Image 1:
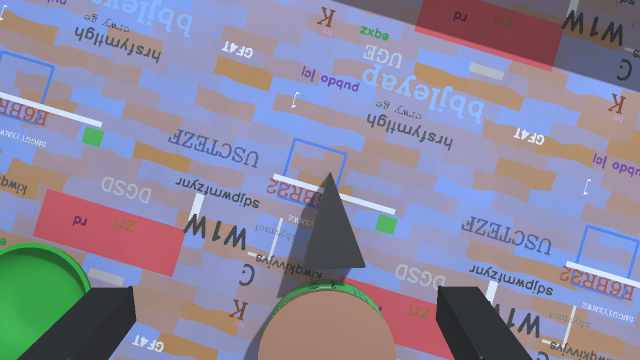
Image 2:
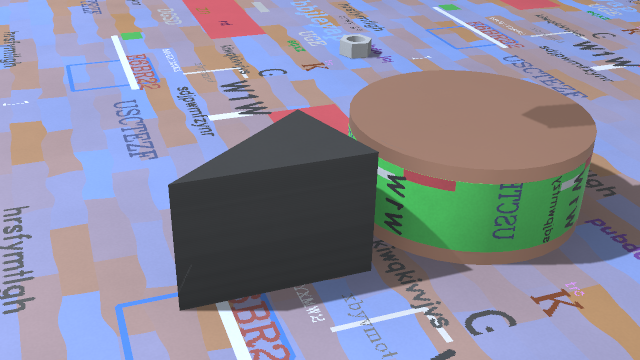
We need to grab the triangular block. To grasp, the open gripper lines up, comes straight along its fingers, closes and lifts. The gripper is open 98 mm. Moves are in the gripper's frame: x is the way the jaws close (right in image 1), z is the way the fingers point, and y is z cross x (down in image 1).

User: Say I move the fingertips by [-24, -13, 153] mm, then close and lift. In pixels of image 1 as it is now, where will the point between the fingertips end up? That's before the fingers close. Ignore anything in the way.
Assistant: [265, 165]

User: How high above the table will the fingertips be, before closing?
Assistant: 16 mm

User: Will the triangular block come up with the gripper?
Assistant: No

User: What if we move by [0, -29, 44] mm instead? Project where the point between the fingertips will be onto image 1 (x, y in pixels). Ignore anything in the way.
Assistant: [292, 182]

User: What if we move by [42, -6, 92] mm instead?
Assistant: [376, 202]

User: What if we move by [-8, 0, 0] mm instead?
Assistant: [262, 303]

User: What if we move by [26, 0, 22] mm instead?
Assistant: [360, 272]

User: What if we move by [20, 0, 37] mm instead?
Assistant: [340, 256]

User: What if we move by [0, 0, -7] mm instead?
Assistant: [284, 314]

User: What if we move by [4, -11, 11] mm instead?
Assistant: [298, 258]
